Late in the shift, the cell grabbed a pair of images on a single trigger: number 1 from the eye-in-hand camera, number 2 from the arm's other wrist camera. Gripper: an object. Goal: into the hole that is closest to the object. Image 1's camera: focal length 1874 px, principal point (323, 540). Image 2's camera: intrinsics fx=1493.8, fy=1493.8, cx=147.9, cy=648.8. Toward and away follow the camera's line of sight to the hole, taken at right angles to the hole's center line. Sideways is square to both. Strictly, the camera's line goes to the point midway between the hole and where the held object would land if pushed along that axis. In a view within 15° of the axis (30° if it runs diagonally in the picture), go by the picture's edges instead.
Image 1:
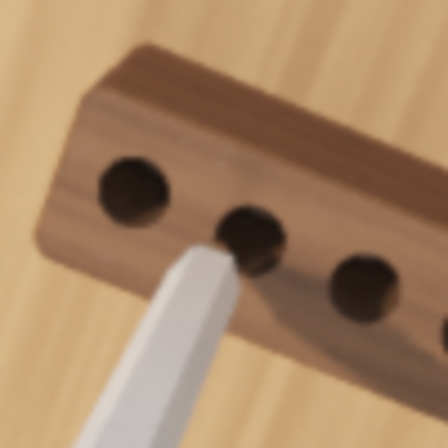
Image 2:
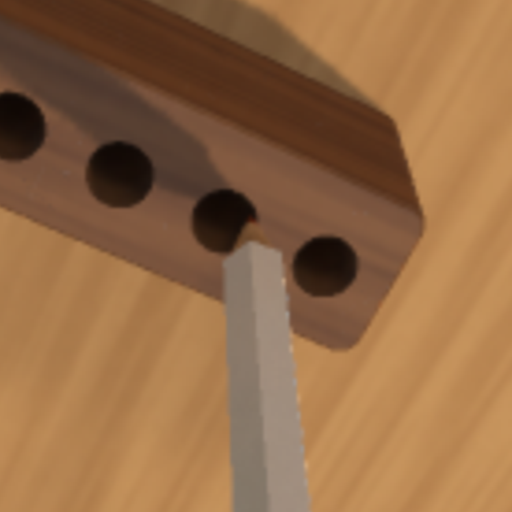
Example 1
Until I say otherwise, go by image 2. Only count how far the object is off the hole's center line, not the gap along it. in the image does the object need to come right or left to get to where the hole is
left
